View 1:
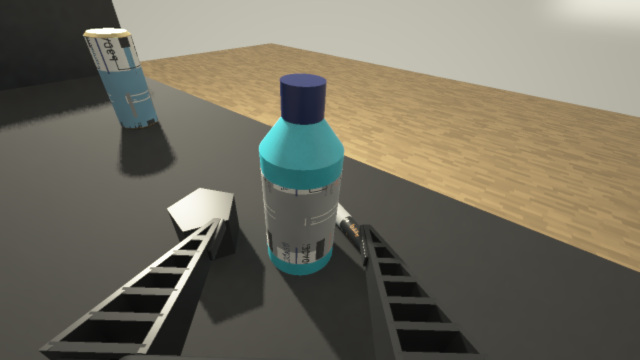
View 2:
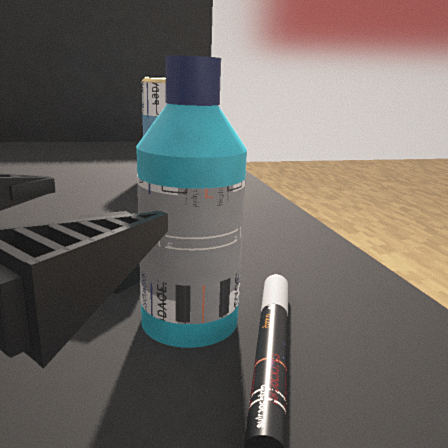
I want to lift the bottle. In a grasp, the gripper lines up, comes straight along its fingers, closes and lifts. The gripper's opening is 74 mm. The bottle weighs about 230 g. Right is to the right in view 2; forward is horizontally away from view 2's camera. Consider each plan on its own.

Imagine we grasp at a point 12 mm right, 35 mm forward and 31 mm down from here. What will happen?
A finger catches its edge, and pushes it aside.

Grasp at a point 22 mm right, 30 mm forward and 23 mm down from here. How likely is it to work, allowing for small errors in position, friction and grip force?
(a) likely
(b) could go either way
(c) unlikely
c

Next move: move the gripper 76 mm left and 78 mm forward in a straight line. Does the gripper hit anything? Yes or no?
No

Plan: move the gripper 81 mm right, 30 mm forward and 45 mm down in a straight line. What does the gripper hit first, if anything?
The bottle

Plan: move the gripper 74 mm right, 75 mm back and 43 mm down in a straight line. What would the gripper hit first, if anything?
Nothing
